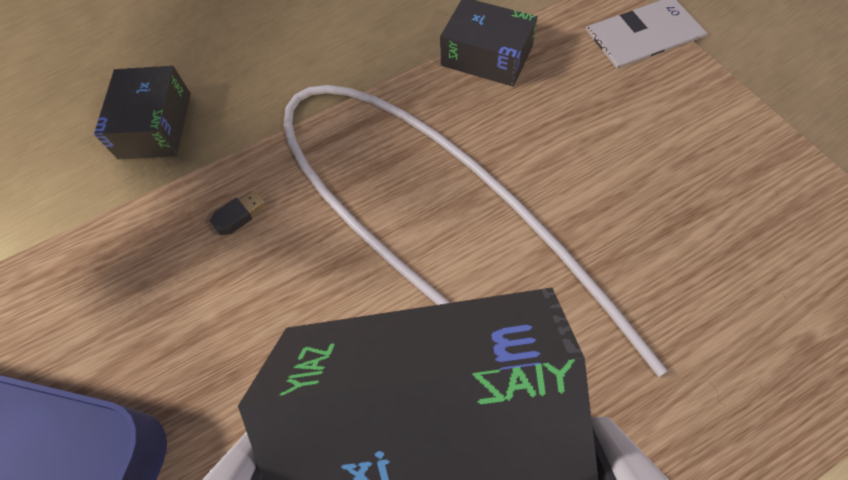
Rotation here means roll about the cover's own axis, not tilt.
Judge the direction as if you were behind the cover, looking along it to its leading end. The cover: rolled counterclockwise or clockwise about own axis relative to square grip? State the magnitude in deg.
9.2 degrees counterclockwise
